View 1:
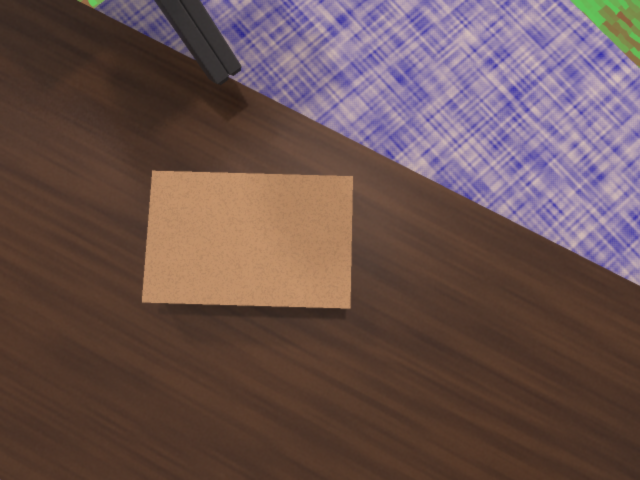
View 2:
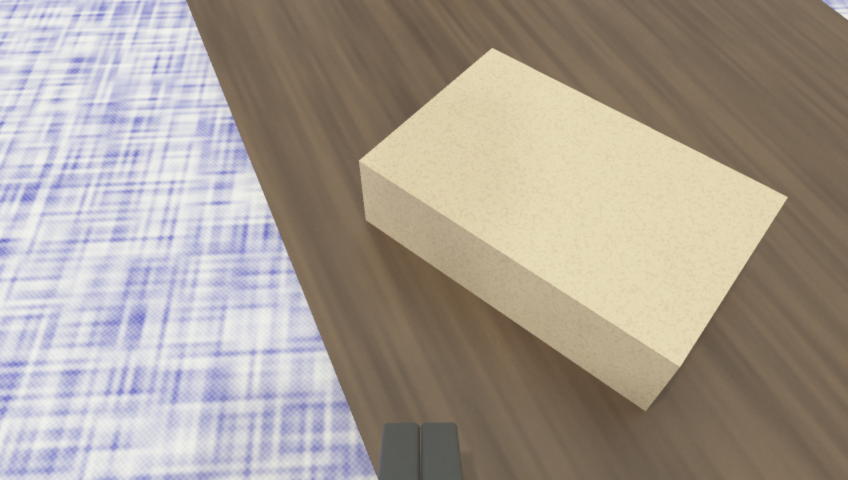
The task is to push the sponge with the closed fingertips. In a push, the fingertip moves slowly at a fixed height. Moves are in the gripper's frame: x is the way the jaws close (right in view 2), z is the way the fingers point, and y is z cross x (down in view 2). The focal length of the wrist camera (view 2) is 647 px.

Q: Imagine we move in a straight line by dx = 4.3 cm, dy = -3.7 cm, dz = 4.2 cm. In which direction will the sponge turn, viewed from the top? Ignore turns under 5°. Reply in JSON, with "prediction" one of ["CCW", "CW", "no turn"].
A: {"prediction": "CCW"}
